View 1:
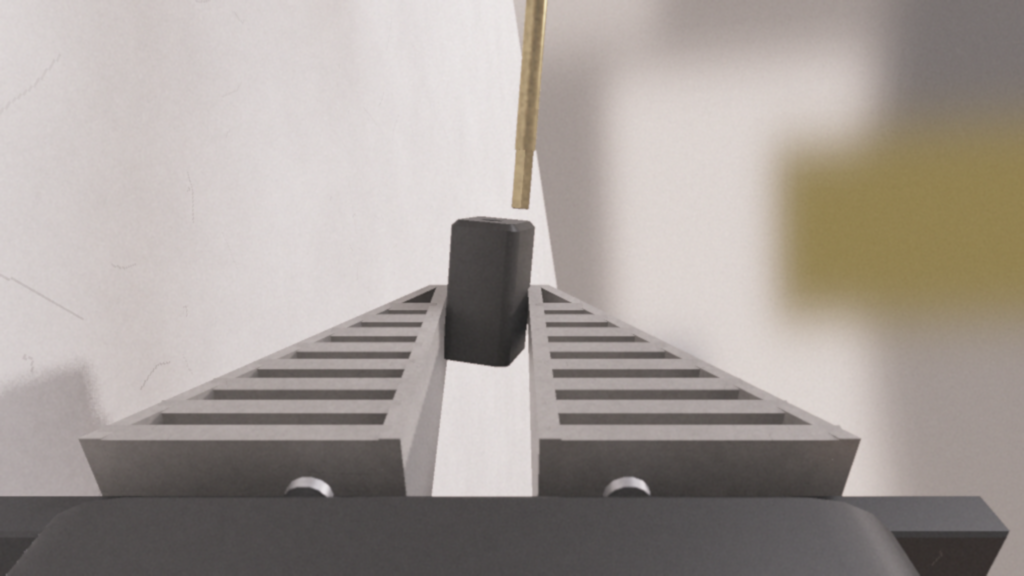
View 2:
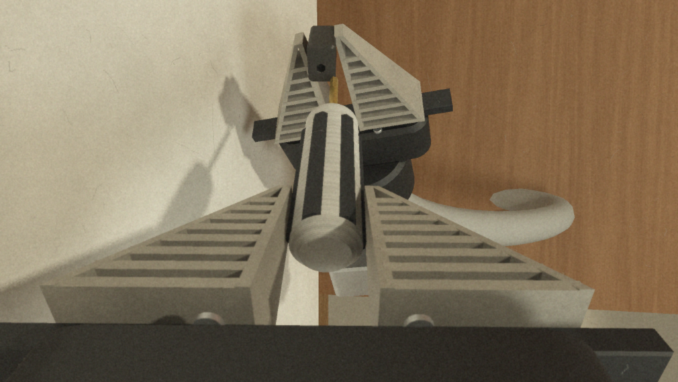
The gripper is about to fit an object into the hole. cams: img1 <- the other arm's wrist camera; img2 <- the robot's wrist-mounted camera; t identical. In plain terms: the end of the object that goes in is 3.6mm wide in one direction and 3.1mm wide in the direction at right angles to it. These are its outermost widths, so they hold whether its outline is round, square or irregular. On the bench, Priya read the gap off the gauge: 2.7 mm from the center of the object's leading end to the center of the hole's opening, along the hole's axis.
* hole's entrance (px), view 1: (491, 220)
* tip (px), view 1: (520, 209)
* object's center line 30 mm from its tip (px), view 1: (534, 28)
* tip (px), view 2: (334, 79)
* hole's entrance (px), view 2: (320, 68)
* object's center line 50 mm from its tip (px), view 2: (331, 140)
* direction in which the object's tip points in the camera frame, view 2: [0.01, -0.64, 0.77]
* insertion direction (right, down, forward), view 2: [0.01, -0.64, 0.77]
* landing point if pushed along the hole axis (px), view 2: (334, 77)
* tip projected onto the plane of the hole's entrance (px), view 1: (518, 224)

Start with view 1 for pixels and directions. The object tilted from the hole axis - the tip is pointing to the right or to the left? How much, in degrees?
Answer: 0°

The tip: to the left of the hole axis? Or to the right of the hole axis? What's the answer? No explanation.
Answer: right

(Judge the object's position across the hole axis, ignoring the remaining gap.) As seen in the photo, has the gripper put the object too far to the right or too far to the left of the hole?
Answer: It has put it too far to the right.

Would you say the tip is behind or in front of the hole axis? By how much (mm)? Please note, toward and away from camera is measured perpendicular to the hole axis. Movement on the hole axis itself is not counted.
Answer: in front, 5.6 mm

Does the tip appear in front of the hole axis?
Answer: yes
